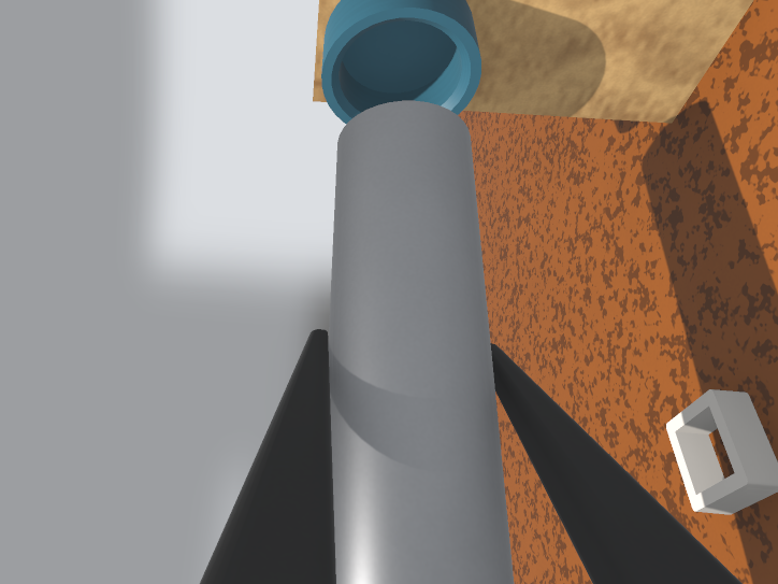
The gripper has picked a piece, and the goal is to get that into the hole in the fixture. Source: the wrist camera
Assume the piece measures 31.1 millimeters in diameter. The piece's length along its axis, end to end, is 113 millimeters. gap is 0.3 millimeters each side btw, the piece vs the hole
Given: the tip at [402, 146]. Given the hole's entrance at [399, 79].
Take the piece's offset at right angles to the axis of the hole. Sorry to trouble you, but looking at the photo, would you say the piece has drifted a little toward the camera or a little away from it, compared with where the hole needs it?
away

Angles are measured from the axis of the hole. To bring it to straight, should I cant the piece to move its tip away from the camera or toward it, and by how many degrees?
Tip away from the camera, 8°

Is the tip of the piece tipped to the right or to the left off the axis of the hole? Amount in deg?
1° right
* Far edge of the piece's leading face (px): [404, 184]
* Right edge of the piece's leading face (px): [470, 141]
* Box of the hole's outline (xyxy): [339, 25, 462, 125]
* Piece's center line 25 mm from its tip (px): [404, 235]
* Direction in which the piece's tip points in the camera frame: [0.09, -0.86, 0.51]
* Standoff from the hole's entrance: 0.0241 m
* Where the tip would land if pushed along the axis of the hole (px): [399, 83]
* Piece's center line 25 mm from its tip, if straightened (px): [407, 226]
